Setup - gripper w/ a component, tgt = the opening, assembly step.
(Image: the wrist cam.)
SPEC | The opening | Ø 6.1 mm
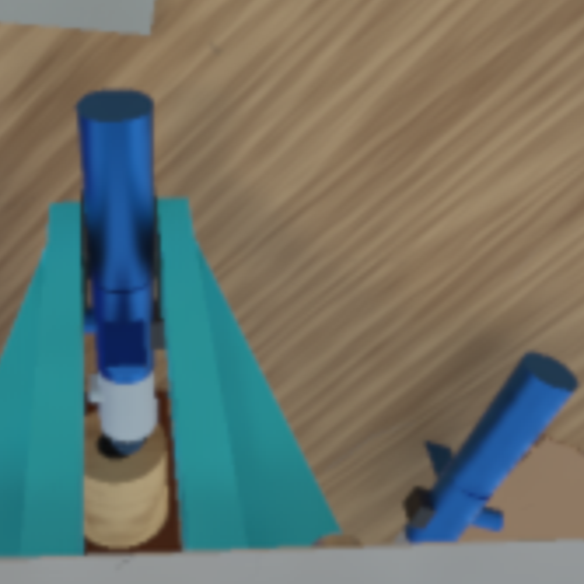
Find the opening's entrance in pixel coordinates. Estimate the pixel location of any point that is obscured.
[116, 444]
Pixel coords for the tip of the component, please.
[128, 444]
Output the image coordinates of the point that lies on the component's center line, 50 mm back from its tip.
[117, 171]
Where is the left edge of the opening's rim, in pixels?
[96, 445]
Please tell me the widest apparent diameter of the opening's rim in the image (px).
39 px
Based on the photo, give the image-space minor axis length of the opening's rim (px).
30 px
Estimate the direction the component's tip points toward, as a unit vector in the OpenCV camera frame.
[0.04, 0.86, 0.51]
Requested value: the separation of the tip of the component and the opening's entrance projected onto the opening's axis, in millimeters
1.0 mm
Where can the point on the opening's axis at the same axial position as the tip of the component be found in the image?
[116, 439]
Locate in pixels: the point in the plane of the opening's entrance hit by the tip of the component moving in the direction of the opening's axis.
[129, 448]
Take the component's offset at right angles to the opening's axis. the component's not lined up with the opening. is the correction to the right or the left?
to the left
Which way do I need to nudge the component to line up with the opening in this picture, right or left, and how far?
Left, 1.9 mm
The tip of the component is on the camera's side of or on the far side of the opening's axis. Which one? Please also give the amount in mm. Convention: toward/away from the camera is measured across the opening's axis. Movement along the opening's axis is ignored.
camera's side, 1.0 mm
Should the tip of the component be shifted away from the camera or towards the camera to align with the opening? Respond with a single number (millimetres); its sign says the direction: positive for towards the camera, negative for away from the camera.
-1.0
